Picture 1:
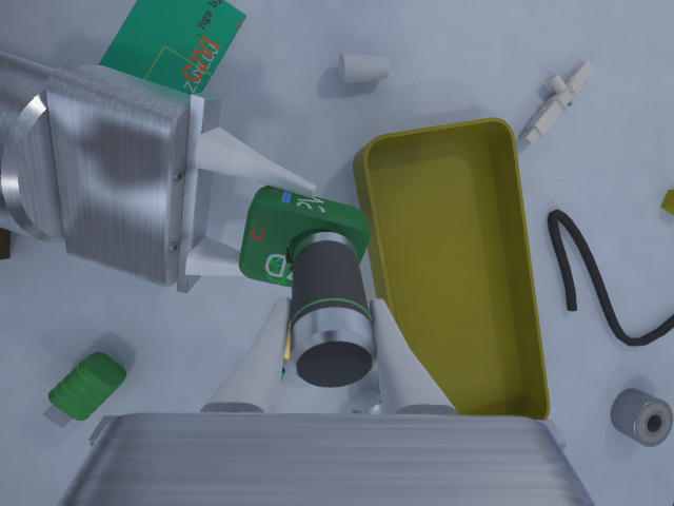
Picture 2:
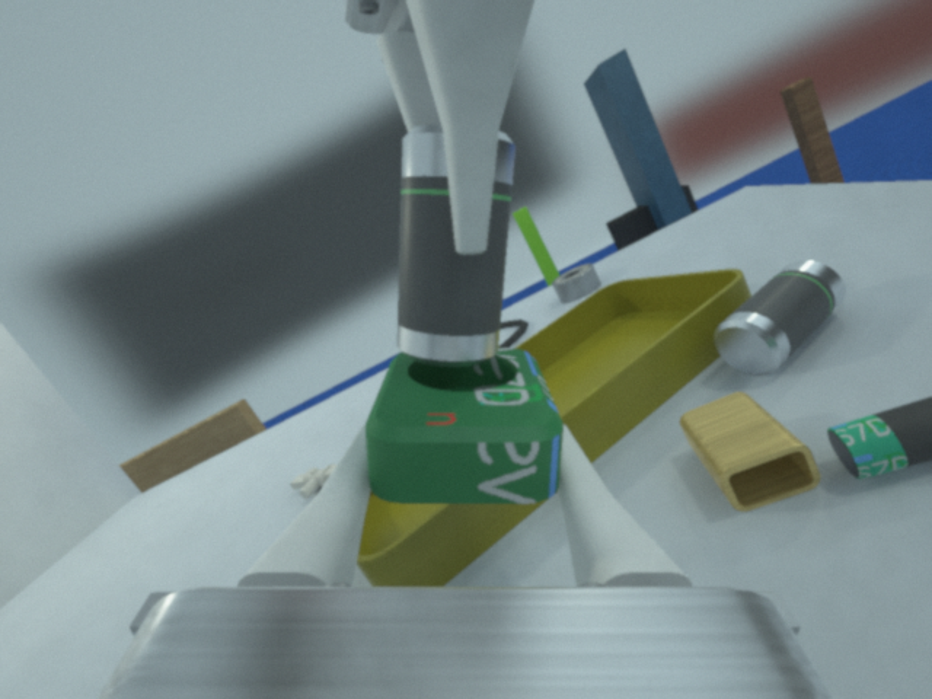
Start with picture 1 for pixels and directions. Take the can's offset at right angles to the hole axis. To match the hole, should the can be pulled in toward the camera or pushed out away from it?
Pushed out

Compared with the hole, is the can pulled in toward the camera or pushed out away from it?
Pulled in

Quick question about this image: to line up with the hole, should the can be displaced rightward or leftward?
It should be displaced leftward.

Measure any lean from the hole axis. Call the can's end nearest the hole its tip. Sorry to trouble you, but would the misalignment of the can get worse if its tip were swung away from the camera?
No

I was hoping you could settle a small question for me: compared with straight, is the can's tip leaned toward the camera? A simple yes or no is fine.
Yes

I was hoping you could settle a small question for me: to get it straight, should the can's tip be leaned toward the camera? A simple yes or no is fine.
No

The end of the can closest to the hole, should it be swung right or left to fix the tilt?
It should be swung right.
